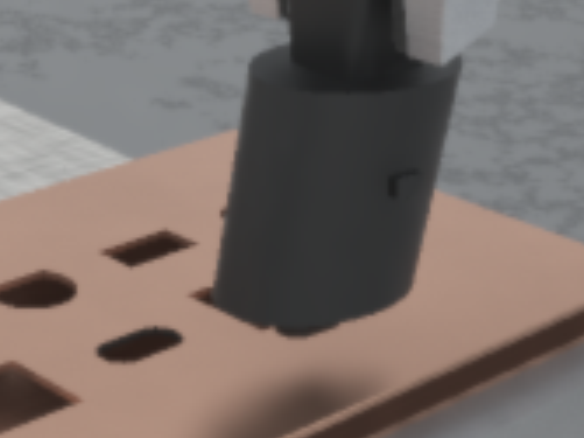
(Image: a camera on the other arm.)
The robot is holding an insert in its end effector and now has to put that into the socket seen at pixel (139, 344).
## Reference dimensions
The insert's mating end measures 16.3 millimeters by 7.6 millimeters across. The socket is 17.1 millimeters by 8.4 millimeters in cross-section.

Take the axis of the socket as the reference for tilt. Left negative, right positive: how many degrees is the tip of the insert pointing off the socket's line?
-4.0°

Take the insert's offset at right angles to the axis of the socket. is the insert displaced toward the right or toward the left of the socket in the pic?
toward the right

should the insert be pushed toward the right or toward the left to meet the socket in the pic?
toward the left

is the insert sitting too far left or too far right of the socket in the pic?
too far right
